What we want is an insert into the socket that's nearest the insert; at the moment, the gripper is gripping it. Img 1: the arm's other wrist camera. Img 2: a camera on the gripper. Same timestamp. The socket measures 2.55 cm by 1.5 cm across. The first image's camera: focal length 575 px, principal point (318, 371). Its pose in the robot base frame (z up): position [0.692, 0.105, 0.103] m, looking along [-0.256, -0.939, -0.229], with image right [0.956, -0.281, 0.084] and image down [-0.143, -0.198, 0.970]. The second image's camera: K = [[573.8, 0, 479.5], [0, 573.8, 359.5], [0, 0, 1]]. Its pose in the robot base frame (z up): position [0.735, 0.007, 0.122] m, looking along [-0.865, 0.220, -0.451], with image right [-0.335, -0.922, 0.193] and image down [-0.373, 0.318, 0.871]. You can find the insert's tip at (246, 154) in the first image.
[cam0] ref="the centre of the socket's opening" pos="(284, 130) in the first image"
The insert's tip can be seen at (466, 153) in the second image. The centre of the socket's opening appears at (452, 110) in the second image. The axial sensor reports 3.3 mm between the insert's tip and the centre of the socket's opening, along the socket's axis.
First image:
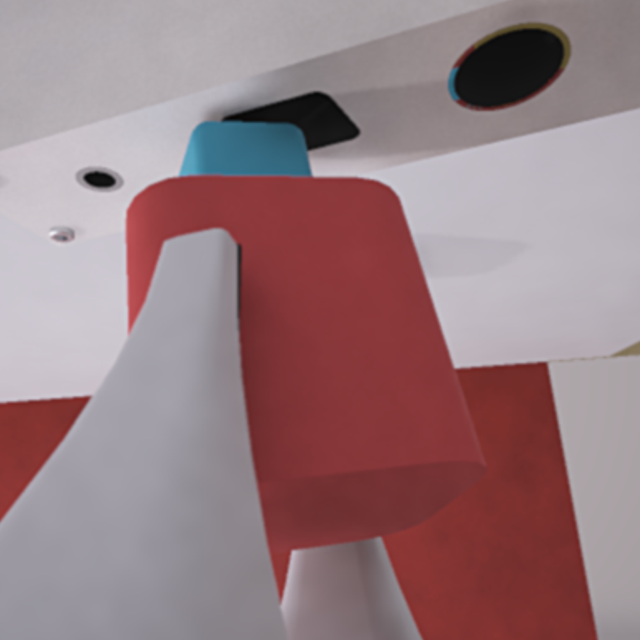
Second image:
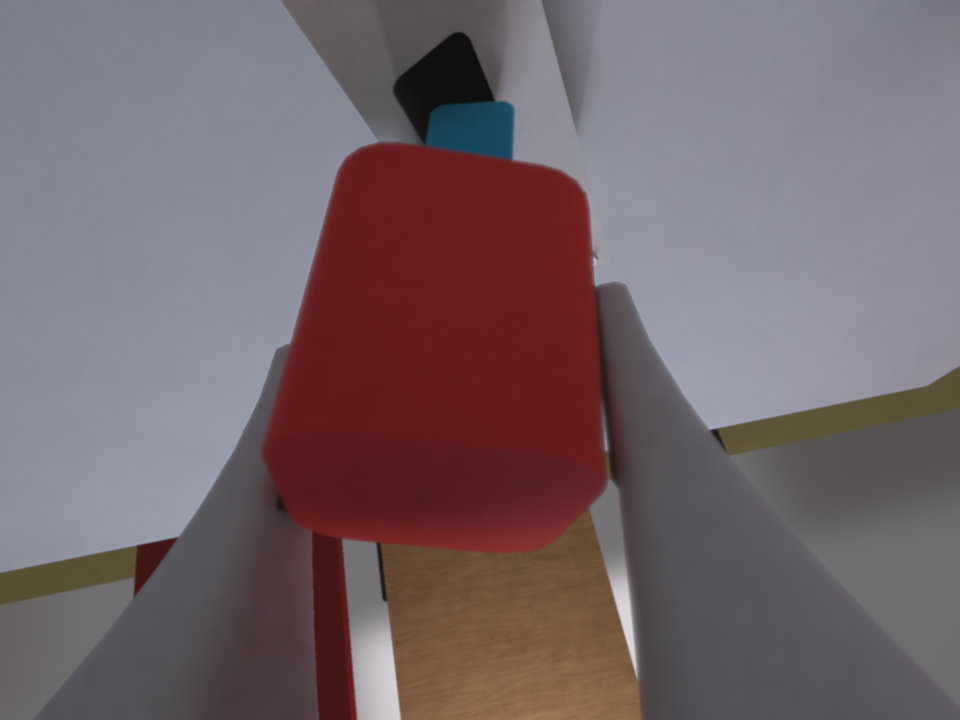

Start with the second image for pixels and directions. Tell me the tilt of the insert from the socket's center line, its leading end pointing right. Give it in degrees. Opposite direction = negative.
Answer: +13.2
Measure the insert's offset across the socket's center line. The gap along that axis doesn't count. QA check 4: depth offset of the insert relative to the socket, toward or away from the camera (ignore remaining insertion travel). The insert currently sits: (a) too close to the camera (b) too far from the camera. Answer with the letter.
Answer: b
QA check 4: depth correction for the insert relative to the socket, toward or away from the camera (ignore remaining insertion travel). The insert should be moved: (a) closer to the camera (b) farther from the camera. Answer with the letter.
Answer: a
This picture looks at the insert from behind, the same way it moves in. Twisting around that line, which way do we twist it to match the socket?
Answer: Counterclockwise.
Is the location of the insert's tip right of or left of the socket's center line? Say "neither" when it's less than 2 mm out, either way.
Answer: neither
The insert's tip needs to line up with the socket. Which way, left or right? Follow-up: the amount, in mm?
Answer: Left, 0.5 mm
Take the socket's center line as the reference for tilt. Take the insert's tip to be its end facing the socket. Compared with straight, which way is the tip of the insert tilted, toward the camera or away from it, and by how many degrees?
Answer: Away from the camera, 6.9°
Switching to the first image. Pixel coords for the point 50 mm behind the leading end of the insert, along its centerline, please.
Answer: (287, 408)
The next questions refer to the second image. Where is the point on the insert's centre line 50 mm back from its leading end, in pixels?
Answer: (441, 394)
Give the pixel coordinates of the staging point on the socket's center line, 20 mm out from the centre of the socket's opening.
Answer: (473, 195)
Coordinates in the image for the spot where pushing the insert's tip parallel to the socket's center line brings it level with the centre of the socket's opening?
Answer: (462, 140)
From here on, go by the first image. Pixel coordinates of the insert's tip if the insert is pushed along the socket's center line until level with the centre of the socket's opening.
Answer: (245, 138)
